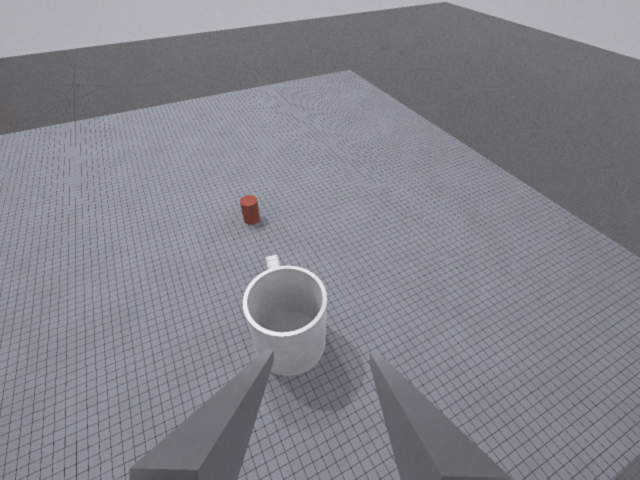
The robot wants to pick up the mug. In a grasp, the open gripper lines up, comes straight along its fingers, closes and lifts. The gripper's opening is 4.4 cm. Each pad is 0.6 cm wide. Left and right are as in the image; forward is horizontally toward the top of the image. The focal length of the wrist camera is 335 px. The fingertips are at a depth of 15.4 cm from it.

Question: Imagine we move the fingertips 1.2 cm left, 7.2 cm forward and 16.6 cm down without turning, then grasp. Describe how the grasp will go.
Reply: A finger hits the mug on the way in.

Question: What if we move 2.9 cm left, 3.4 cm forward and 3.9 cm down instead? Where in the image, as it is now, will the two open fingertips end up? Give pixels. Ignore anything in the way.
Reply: (237, 330) and (309, 332)

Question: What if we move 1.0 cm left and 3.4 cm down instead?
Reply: (260, 383) and (342, 385)

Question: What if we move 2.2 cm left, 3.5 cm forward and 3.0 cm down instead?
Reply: (247, 321) and (320, 323)

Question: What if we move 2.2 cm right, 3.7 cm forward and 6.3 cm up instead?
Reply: (322, 198) and (431, 200)

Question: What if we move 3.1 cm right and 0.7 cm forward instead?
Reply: (340, 340) and (433, 342)

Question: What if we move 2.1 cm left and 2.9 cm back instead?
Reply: (214, 423) and (323, 425)

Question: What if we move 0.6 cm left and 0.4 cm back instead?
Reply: (258, 362) and (355, 364)

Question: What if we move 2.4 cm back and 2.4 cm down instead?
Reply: (273, 428) and (368, 430)
